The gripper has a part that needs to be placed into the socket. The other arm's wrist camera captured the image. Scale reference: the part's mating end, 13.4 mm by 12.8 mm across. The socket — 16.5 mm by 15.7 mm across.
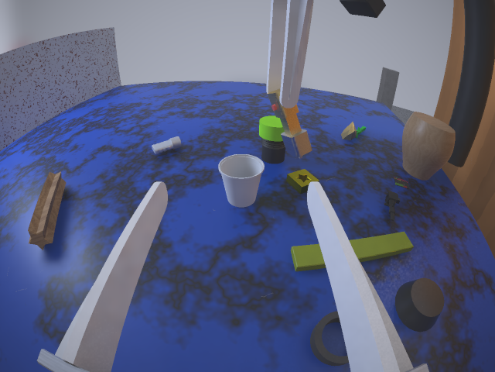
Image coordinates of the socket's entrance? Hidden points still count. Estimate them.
(303, 177)
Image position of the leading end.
(300, 156)
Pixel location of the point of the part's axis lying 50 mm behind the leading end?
(287, 113)
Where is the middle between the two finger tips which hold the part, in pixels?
(280, 102)
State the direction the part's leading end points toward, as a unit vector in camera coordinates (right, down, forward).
[0.37, 0.82, 0.44]
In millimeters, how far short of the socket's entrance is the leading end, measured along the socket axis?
26.5 mm
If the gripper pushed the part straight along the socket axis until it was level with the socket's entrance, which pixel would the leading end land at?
(297, 176)
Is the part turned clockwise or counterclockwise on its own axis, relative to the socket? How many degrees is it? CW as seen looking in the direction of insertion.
Unclear from this view: somewhere between 37° clockwise and 0°. A closer look or another angle would help.
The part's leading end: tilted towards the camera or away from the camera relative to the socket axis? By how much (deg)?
Towards, 2°
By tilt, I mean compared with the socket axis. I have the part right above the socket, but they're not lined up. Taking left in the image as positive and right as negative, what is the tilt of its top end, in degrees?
24°
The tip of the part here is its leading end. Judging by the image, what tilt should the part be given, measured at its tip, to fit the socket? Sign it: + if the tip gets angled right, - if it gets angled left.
-24°
